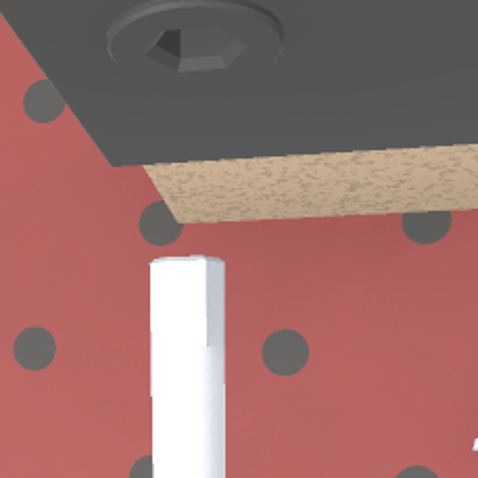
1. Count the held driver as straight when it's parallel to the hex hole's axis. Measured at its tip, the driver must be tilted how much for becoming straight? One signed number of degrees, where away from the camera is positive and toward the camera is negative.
+8°

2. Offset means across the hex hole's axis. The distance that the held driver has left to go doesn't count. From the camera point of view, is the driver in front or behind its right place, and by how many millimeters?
Behind, 7.0 mm

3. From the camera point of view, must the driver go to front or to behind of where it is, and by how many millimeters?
To front, 7.0 mm

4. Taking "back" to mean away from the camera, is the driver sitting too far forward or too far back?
too far back

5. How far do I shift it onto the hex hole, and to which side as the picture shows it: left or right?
1.0 mm to the right

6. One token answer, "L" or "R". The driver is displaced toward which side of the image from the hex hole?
L

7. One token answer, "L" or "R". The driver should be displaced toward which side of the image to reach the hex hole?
R
